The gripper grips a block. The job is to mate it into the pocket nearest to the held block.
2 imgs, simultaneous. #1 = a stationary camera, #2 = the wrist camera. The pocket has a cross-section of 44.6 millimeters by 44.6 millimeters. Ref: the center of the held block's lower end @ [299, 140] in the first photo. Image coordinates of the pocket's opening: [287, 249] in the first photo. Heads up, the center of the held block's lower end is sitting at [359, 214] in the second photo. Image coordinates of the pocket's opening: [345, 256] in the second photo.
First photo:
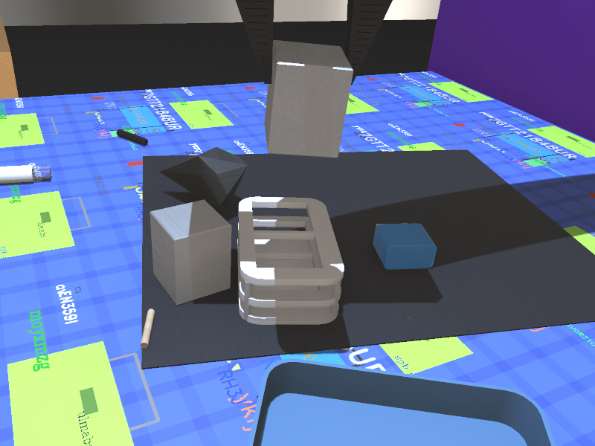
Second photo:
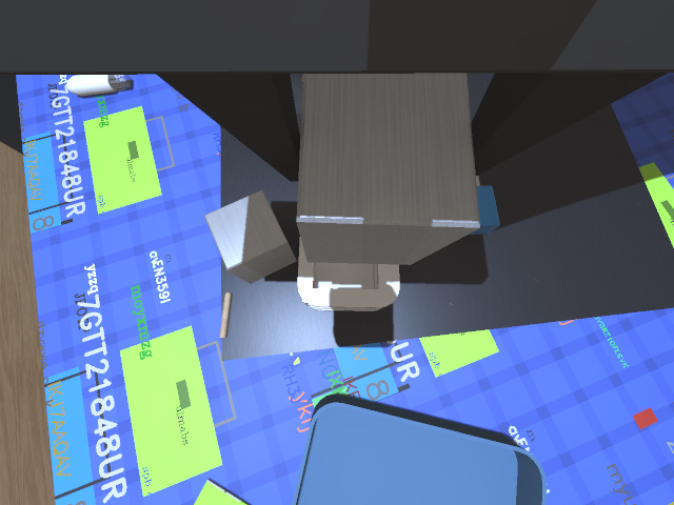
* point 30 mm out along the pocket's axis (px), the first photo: [290, 212]
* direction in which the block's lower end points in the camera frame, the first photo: [-0.12, 0.83, 0.55]
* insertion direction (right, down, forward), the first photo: [-0.08, 0.86, 0.50]
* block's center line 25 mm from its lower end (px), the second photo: [368, 190]
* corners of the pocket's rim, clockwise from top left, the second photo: [315, 226], [377, 227], [378, 289], [312, 288]
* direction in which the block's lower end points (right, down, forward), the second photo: [-0.05, 0.20, 0.98]
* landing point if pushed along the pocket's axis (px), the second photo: [348, 261]
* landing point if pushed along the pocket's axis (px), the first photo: [290, 252]
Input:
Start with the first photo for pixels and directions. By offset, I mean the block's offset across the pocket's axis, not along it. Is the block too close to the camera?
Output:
Yes.
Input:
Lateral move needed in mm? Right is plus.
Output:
-2.2 mm
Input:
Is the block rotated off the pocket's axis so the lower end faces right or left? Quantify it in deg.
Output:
2.7° left
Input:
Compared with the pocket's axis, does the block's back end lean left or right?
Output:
right
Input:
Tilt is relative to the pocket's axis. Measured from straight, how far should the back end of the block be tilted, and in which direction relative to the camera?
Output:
3.4°, away from the camera
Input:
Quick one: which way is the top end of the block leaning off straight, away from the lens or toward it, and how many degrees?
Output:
Toward the lens, 3.4°
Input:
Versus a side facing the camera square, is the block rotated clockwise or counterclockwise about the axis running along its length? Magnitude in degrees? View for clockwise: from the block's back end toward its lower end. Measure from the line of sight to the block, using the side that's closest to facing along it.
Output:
9.0° counterclockwise
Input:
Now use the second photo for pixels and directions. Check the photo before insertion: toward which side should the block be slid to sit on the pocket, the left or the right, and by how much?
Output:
The left, 1.7 mm
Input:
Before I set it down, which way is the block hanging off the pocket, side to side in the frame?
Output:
Right
